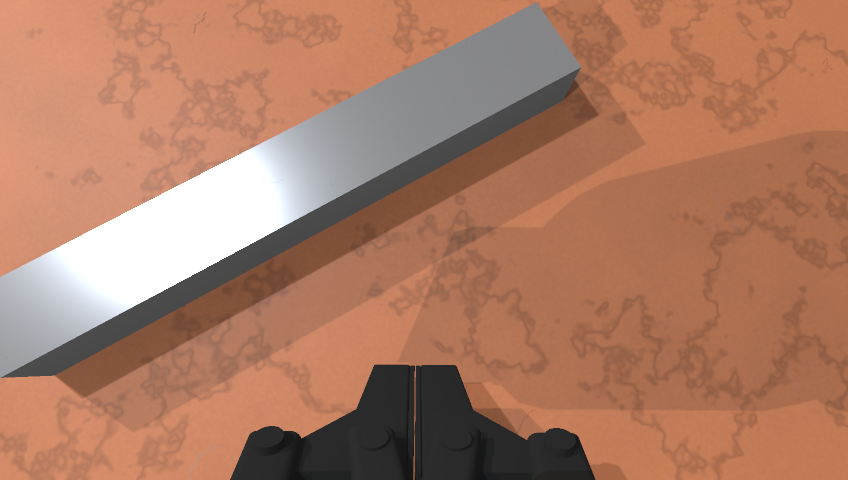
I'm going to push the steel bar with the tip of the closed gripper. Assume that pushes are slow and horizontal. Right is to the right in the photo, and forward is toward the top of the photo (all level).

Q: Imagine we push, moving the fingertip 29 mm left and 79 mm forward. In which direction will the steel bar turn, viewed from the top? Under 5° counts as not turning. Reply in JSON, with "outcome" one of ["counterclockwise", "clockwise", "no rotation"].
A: {"outcome": "counterclockwise"}

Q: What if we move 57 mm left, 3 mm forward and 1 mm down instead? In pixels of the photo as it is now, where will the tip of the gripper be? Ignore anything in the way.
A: (115, 373)

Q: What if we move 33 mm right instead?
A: (589, 389)
